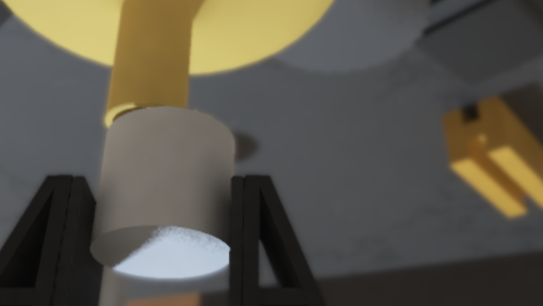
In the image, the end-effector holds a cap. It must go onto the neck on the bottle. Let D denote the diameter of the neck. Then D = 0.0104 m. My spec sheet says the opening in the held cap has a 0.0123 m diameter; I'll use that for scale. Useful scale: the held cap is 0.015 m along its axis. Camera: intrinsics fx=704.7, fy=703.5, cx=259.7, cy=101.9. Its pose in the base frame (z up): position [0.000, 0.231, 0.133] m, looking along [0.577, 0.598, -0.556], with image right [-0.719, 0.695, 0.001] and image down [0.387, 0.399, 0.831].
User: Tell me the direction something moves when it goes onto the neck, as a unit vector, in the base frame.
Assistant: [0.00, 0.00, -1.00]
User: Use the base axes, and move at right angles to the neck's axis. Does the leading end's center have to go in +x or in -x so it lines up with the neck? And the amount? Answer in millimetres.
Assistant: +x, 6.0 mm
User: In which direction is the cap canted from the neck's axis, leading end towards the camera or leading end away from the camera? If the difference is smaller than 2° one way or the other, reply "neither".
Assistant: neither
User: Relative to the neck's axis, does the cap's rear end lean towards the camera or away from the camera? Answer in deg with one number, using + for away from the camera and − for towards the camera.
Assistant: 0
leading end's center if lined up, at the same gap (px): [142, 157]
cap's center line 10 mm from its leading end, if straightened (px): [165, 216]
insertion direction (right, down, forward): [0.00, -0.83, 0.56]
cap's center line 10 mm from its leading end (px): [165, 216]
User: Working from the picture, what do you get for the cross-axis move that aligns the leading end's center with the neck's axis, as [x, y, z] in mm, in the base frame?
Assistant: [6.0, 0.3, 0.0]
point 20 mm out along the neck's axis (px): [129, 274]
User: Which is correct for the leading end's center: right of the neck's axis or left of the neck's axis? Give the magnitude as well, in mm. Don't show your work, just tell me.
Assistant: right, 3.4 mm
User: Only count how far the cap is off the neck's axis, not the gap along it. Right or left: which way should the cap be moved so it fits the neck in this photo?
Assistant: left
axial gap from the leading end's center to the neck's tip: 4.8 mm
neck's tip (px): [145, 125]
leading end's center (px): [171, 140]
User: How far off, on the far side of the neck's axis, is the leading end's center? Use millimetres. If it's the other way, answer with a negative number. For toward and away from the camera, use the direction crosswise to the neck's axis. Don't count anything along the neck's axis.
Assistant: -5.0
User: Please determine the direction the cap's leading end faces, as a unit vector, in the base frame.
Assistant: [0.00, 0.00, -1.00]
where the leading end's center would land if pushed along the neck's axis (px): [174, 106]
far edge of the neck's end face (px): [144, 145]
